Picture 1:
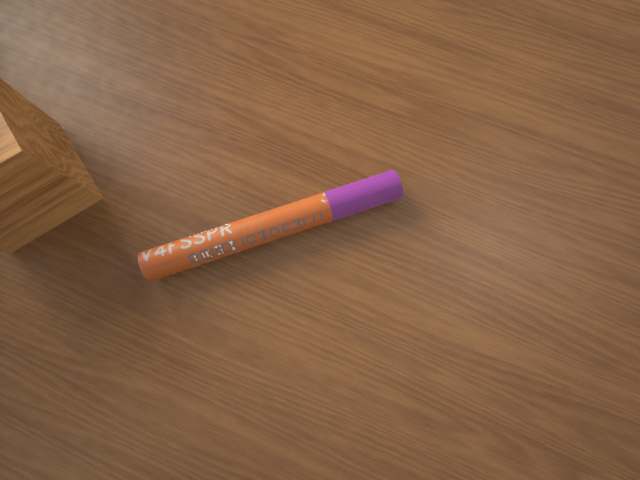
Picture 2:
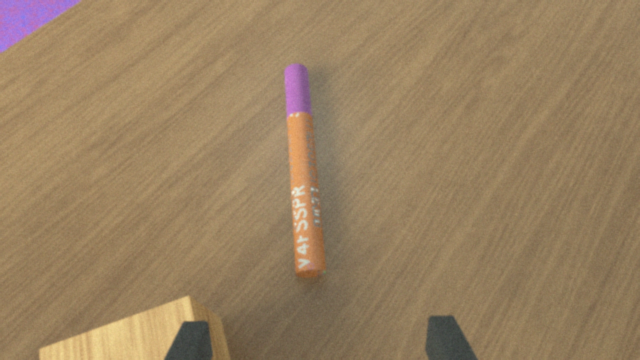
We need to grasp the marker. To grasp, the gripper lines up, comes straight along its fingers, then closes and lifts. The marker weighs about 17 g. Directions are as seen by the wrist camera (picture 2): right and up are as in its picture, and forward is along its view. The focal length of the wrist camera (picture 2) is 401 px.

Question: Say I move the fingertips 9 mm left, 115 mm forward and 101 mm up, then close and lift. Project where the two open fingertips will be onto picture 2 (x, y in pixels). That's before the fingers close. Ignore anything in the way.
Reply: (251, 79) and (357, 77)

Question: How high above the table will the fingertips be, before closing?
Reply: 44 mm

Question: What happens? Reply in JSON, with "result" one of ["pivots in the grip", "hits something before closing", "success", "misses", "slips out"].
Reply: {"result": "misses"}
